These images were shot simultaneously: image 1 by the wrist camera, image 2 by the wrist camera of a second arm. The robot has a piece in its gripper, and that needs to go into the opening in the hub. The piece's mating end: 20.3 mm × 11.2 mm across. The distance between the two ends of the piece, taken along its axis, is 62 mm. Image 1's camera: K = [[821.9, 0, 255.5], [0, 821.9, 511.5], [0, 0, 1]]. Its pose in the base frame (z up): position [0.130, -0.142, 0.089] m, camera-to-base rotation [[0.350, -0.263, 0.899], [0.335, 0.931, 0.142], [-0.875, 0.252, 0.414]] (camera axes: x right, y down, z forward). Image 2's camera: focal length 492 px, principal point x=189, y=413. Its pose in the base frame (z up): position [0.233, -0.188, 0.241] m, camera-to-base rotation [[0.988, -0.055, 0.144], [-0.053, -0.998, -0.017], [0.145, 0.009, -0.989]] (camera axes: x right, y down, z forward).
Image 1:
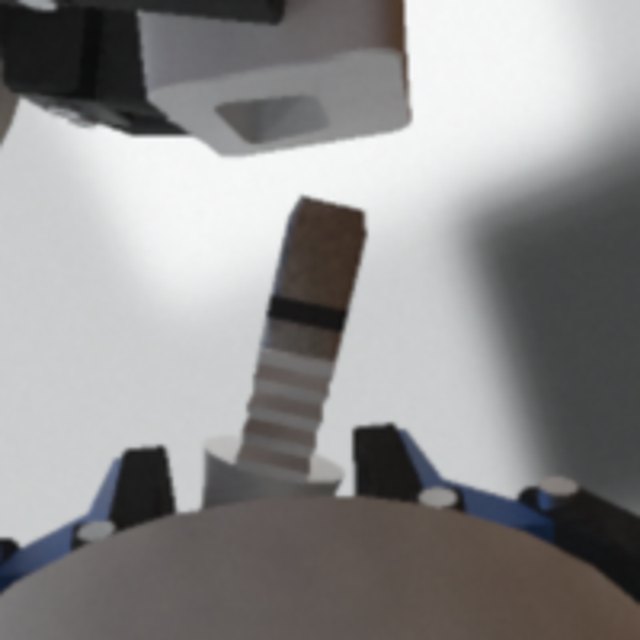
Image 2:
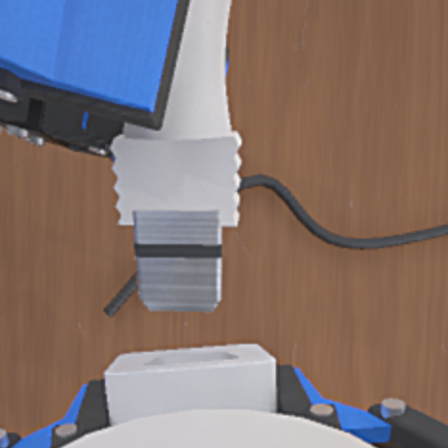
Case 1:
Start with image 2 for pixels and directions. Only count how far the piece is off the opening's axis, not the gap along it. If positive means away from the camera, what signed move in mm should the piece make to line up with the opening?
-7.0 mm
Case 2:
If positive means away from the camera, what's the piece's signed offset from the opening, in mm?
+7.0 mm
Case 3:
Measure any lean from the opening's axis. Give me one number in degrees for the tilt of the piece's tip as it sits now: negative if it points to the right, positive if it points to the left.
+3°
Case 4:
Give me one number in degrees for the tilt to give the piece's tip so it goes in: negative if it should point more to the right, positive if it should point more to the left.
-3°
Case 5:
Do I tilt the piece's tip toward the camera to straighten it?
Yes.
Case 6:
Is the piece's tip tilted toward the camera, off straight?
No.
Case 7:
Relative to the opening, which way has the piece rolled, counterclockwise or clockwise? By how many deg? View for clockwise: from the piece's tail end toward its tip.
9 degrees clockwise
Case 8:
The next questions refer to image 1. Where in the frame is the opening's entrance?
x=277, y=119
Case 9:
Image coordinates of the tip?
x=332, y=205
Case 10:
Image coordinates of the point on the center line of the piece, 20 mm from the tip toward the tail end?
x=300, y=345
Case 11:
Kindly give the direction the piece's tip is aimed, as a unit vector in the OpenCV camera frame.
[0.21, -0.93, -0.29]
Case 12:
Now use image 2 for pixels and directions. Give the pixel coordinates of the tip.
x=182, y=304
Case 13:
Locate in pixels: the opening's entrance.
x=191, y=358
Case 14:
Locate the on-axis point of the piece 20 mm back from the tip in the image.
x=179, y=221
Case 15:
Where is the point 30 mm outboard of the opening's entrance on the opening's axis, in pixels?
x=181, y=229
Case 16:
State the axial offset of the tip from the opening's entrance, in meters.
0.0128
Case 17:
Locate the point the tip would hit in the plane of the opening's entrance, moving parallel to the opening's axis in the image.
x=186, y=354
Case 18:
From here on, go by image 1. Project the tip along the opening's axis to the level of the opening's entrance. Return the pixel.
x=324, y=109
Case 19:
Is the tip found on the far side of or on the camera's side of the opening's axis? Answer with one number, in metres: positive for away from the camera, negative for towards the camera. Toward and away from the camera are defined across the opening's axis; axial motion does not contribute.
-0.0022
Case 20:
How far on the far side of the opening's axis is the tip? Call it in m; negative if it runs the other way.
-0.0022
